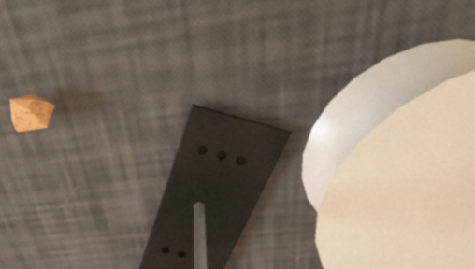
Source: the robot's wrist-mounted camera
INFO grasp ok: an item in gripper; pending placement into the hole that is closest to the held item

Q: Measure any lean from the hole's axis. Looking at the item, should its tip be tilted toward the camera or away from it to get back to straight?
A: away

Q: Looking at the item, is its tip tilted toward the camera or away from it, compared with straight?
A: toward

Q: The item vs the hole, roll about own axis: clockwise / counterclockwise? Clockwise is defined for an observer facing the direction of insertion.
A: counterclockwise

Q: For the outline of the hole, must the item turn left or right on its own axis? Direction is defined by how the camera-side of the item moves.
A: right

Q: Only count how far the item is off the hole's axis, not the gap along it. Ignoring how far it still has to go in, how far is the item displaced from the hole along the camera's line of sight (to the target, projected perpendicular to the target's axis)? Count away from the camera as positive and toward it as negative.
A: +1.5 mm

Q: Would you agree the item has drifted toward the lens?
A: No

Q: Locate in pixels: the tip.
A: [198, 206]

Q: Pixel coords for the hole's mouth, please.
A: [202, 150]

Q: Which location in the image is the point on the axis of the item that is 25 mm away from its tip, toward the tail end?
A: [200, 256]

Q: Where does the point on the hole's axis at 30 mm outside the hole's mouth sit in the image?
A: [204, 185]

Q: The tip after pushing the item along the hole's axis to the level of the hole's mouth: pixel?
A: [197, 153]

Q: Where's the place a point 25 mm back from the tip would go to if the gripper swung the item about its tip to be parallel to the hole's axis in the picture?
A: [200, 253]
